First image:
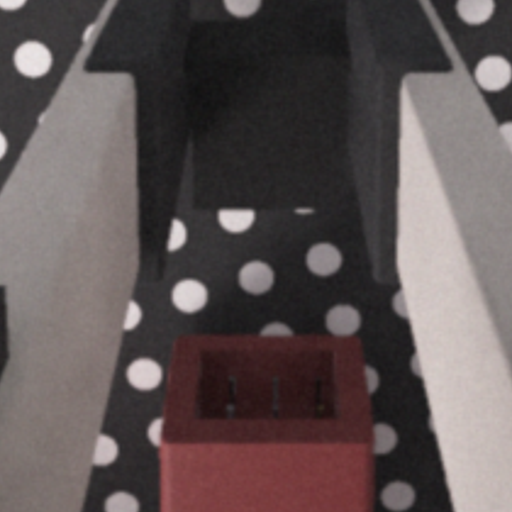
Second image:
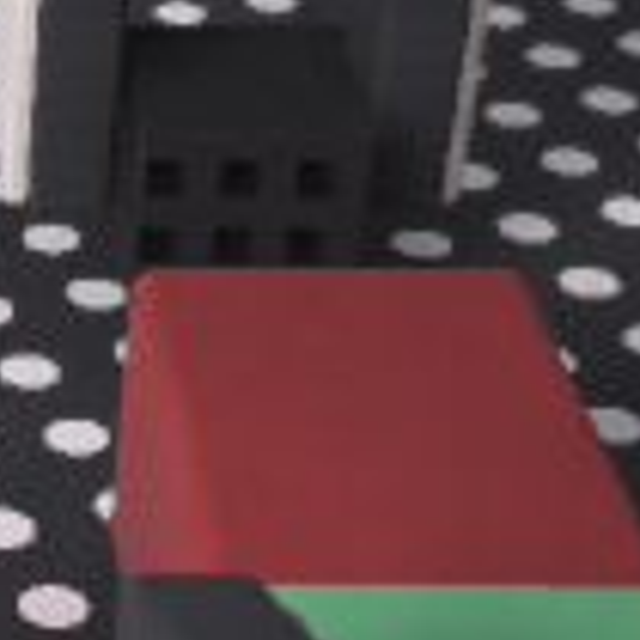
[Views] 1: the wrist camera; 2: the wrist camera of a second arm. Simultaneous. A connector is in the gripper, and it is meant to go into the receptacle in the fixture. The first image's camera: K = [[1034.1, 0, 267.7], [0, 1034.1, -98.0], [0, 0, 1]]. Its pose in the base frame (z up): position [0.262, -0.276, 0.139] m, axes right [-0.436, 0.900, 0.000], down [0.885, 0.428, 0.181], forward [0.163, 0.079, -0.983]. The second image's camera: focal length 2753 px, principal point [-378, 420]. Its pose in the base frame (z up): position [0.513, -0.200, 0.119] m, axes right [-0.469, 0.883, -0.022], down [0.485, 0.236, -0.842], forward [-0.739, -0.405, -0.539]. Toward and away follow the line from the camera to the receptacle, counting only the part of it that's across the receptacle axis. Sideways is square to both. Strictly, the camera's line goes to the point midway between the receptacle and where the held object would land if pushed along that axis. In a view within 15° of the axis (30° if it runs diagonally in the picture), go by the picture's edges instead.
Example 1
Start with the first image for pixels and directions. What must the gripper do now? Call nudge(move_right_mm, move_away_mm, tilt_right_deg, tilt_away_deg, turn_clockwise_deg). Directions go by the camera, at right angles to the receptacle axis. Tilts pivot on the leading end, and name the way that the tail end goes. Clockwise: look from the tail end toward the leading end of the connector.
nudge(-0.1, 0.0, 0, 0, 1)

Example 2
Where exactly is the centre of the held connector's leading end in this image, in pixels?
[268, 185]

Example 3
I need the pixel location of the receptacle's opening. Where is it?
[267, 382]

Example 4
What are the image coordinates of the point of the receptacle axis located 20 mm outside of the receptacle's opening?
[267, 247]

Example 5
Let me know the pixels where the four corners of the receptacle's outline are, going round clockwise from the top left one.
[200, 349], [334, 349], [341, 419], [193, 419]

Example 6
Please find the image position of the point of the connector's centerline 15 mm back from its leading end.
[268, 76]

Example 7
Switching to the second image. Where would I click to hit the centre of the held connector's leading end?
[250, 213]

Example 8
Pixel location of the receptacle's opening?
[311, 405]

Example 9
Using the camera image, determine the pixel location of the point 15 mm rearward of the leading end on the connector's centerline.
[222, 129]

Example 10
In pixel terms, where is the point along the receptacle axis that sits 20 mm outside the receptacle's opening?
[266, 268]

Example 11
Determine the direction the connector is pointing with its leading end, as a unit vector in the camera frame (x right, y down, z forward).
[-0.04, 0.54, -0.84]

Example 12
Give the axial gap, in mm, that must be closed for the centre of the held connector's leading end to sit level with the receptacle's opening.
29 mm

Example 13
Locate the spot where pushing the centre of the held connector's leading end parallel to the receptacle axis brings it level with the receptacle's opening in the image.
[312, 404]

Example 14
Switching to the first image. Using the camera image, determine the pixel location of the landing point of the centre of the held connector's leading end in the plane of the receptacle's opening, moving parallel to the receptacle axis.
[268, 383]
